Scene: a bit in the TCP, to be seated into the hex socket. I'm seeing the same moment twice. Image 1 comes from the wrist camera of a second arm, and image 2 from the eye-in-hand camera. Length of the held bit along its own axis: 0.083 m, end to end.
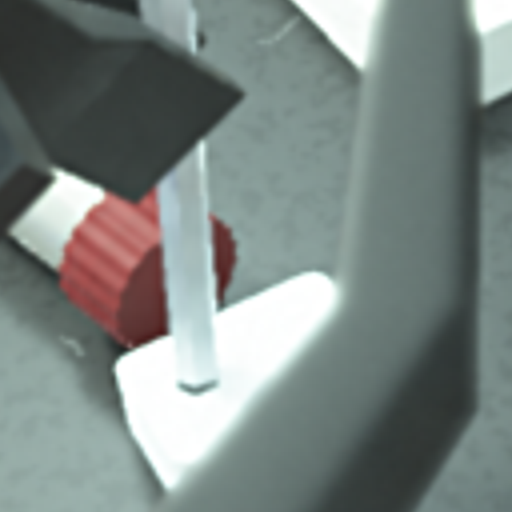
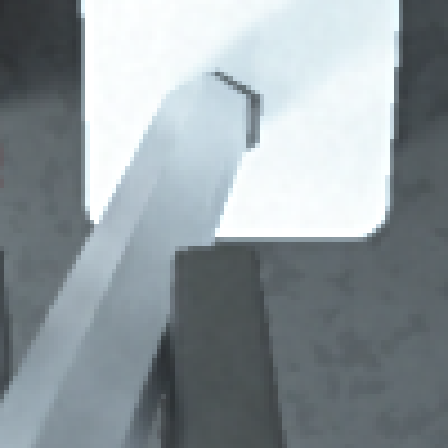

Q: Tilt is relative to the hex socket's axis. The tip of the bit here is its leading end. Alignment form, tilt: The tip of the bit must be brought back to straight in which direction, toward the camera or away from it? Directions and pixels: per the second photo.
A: The tip must be brought back 6° toward the camera.

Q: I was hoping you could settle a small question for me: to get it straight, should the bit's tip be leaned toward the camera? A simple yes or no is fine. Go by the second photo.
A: Yes

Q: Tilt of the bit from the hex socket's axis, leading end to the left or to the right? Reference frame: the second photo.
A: right

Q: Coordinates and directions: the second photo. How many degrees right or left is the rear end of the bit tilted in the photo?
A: 6° left.

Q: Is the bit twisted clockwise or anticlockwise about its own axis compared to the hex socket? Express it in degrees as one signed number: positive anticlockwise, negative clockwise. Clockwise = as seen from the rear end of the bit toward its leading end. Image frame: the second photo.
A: -1
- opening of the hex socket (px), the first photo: (197, 378)
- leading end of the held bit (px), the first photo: (197, 372)
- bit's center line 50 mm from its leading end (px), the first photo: (174, 93)
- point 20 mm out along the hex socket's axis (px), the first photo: (179, 287)
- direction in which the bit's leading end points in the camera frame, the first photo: [-0.04, 0.84, 0.55]
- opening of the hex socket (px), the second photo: (215, 119)
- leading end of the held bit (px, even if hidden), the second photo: (206, 117)
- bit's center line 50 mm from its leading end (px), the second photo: (102, 361)
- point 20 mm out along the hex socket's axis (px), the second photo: (213, 229)
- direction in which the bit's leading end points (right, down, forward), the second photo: [0.16, -0.40, 0.90]
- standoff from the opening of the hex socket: 1 mm
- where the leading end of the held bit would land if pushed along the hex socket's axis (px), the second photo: (207, 114)
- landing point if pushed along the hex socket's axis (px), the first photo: (198, 374)
